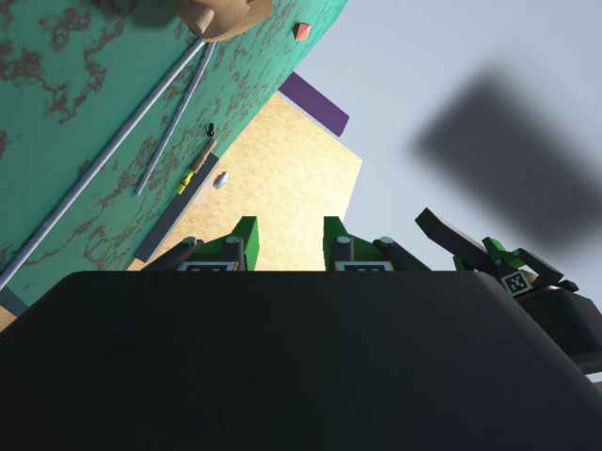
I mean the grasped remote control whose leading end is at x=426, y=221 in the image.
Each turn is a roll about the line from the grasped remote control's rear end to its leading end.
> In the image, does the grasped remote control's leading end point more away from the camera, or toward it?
Toward

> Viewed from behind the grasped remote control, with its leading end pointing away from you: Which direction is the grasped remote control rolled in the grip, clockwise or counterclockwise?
Clockwise

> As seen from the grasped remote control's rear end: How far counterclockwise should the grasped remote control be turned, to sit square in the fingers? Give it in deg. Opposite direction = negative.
+20
